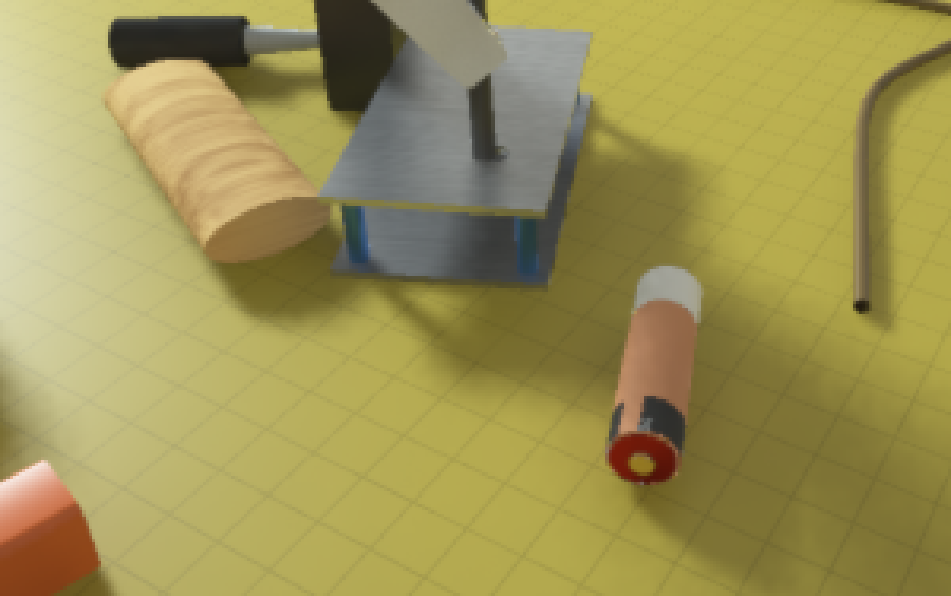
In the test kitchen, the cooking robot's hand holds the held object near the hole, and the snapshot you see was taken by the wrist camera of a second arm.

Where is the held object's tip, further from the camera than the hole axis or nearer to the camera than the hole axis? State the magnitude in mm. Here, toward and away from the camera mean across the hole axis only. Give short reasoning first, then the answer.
Lower end at [484, 155], hole at [495, 153]
Gap along the axis ≈ 0.6 mm
Pushed straight in, it lands at [484, 157]
Its miss has a component of 3.8 px nearer to the camera
Scale that way ≈ 2.24 px/mm
Offset = 3.8 / 2.24 = 1.7 mm
=> Nearer, 1.7 mm
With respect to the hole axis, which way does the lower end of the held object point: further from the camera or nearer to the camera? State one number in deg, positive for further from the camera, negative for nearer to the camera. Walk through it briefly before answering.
Lower end at [484, 155]
30 mm back along its center line: [476, 33]
If it were straight, that would be at [477, 40]
The difference has a component of 9.5 px further from the camera
At about 1.98 px/mm, that's 9.5 / 1.98 = 4.8 mm
Its back end leans asin(4.8 / 30) = 9° that way, so its lower end points nearer to the camera
=> -9
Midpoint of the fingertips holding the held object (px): [486, 67]
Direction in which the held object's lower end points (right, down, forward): [0.01, 0.92, 0.40]
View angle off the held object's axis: 67°
